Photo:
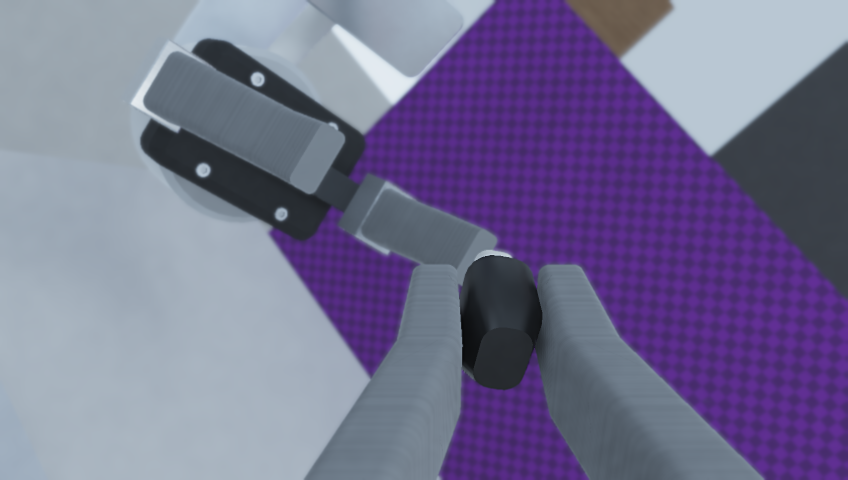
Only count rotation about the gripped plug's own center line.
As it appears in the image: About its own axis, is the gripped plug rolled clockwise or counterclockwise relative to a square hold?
Clockwise
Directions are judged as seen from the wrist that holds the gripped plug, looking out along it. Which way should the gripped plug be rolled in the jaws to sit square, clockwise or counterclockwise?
Counterclockwise
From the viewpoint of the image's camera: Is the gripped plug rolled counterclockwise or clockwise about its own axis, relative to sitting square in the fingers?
Clockwise
